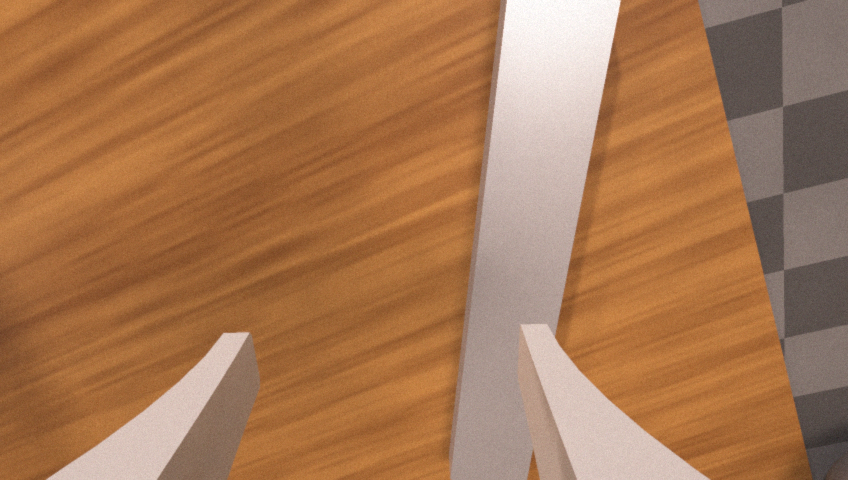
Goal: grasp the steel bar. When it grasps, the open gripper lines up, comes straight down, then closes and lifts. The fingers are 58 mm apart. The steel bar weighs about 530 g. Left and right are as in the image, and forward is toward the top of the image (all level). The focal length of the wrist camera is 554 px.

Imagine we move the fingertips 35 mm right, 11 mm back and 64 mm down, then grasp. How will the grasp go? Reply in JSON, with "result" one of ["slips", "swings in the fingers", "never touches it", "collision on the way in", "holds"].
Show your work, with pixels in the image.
Open fingertips: [415, 270] and [588, 264]
Their height above the table: 8 mm
Way in: clear.
The fingers overlap it by 4 mm from their tips.
Width at the pads: 30 mm
Once gripped, the pads press on it head-on.
Weight: about 530 g
Center of mass: [516, 277], 5 mm horizontally from the middle of where it's gripped
The pads can hold that.
Answer: {"result": "holds"}

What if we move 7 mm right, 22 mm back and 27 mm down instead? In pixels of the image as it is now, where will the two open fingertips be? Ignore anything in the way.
[316, 366] and [522, 360]
